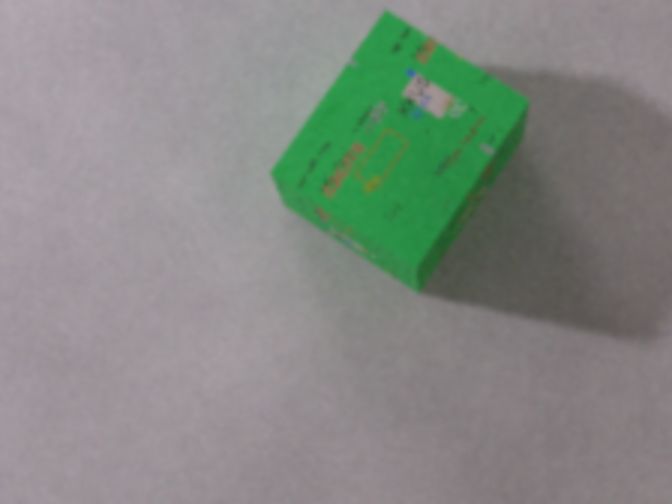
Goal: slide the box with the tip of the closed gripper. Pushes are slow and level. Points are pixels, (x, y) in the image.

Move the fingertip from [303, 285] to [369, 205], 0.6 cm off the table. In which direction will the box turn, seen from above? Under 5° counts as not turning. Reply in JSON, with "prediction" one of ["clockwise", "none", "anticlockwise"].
{"prediction": "none"}

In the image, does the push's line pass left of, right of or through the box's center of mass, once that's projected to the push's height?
Through it

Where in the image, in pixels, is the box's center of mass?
[402, 155]
